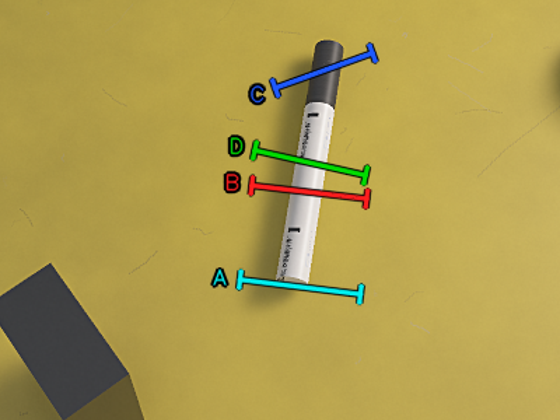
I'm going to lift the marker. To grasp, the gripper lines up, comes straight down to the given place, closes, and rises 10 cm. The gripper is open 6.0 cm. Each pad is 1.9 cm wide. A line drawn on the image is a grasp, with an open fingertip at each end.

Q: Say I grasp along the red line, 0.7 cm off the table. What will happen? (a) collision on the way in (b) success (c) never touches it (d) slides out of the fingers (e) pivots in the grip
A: b
